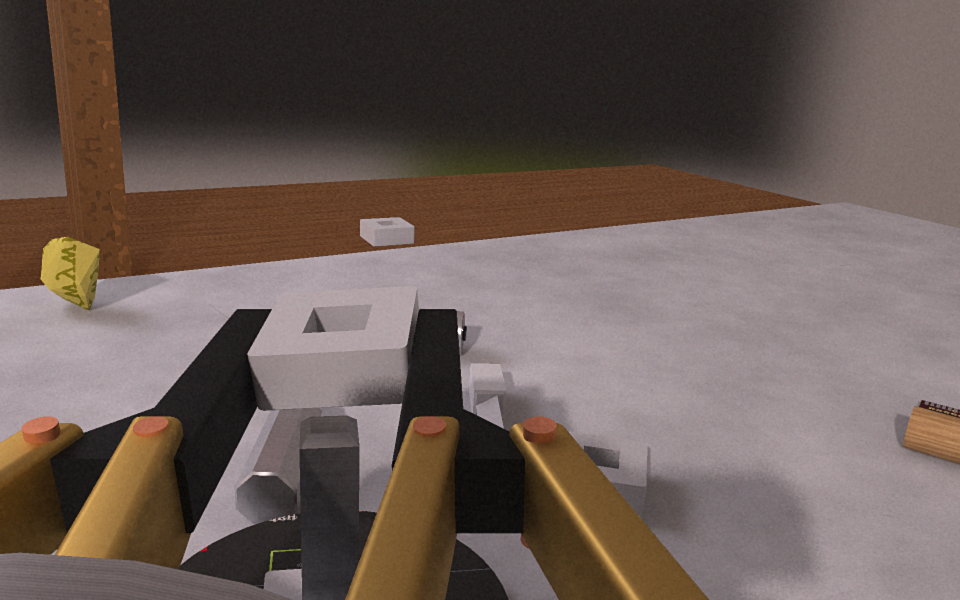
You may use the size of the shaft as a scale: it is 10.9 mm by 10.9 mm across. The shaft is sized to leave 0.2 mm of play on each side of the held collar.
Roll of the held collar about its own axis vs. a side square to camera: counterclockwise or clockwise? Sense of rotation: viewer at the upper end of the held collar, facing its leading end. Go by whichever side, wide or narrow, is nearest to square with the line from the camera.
clockwise

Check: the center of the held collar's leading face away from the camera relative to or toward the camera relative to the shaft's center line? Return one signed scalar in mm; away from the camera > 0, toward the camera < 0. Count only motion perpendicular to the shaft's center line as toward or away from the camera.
3.6

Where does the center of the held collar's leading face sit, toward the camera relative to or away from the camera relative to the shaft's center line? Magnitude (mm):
away, 3.6 mm

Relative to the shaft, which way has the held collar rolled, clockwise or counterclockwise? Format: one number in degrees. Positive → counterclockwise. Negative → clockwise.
-11

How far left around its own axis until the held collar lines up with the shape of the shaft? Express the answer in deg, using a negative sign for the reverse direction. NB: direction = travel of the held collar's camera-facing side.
-11

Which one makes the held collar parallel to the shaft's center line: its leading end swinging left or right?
left

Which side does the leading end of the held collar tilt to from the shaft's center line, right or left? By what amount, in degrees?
right, 7°

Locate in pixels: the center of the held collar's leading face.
(345, 370)

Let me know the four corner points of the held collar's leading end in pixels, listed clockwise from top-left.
(289, 342), (422, 334), (412, 404), (256, 412)

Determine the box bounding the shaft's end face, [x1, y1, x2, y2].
[310, 415, 348, 433]

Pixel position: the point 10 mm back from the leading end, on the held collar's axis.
(339, 322)

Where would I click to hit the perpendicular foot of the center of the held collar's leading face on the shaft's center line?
(329, 378)

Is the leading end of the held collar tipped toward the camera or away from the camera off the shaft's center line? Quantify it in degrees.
away, 4°

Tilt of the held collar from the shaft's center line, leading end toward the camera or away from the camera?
away

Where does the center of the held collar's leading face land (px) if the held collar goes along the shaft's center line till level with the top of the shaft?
(345, 415)

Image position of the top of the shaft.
(329, 424)
